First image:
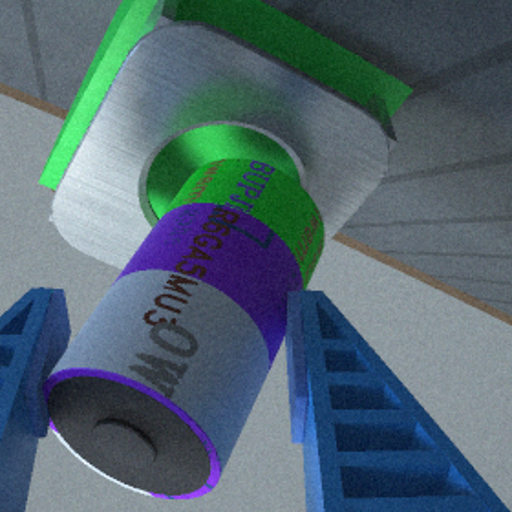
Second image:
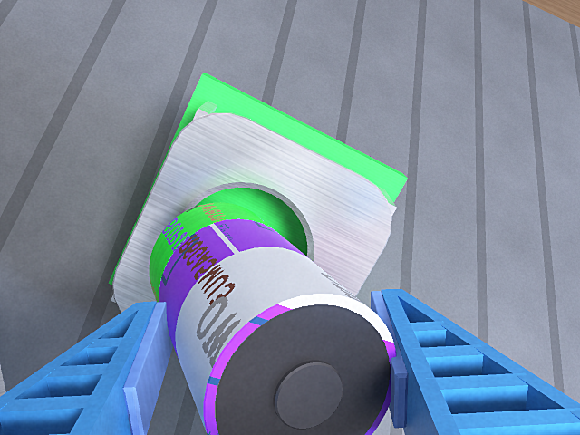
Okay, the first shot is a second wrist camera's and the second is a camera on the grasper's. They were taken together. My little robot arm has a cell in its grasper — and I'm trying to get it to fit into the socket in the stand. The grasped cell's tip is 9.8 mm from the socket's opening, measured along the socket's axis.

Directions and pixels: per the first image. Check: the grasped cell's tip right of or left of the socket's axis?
Right
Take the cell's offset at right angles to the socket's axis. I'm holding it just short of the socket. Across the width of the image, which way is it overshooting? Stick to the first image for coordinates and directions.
To the right.
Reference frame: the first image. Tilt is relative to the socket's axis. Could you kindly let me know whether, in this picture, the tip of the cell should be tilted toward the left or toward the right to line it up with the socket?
The tip should be tilted toward the left.
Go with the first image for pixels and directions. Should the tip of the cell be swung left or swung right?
It should be swung left.
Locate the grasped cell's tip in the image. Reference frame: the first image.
[251, 222]
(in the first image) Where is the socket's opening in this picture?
[223, 194]
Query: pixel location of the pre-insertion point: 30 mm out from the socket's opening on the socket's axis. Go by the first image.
[221, 285]
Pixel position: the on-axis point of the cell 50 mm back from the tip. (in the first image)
[154, 392]
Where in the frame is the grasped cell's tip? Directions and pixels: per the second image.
[215, 265]
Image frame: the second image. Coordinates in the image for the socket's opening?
[242, 251]
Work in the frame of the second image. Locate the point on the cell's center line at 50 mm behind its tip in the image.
[283, 359]
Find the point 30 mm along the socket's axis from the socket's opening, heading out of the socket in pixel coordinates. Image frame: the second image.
[233, 299]
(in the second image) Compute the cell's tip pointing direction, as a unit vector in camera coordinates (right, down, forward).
[-0.35, -0.25, 0.90]
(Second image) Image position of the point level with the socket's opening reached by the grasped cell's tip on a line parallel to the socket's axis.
[219, 251]
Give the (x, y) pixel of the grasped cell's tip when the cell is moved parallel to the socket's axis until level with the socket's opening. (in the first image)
[251, 196]
